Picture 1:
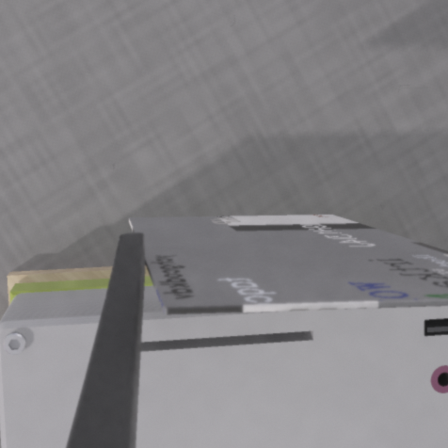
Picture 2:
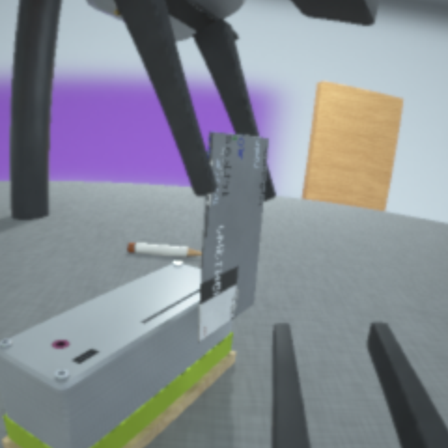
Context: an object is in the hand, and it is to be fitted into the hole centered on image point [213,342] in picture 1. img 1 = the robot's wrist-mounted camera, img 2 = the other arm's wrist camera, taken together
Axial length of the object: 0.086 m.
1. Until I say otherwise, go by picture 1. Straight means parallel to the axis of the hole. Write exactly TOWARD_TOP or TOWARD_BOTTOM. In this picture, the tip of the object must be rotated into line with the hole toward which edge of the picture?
TOWARD_BOTTOM

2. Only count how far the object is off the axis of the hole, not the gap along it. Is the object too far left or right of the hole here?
right

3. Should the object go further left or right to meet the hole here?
left

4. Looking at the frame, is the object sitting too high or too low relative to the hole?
Too high

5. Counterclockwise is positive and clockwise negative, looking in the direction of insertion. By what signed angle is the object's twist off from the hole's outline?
-2°

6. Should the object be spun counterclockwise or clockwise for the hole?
Counterclockwise

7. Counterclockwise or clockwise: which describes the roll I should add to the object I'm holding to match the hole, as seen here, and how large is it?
Counterclockwise, 2°.
